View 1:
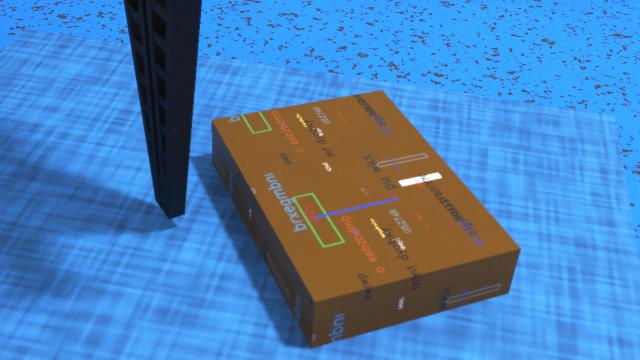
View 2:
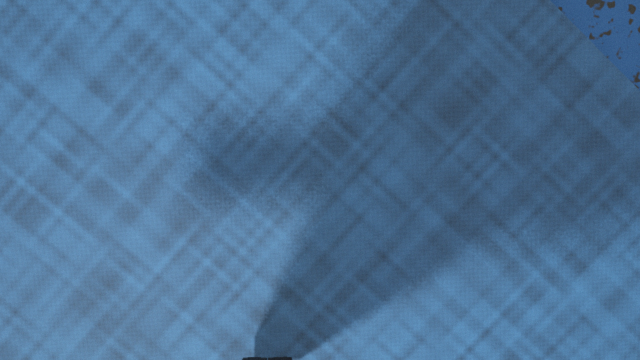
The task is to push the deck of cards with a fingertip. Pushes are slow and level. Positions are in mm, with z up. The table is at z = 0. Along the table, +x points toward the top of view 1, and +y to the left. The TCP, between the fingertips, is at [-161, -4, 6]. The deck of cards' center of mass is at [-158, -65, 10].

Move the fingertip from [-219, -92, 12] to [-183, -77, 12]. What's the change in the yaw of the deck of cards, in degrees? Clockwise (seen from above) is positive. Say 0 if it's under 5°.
0
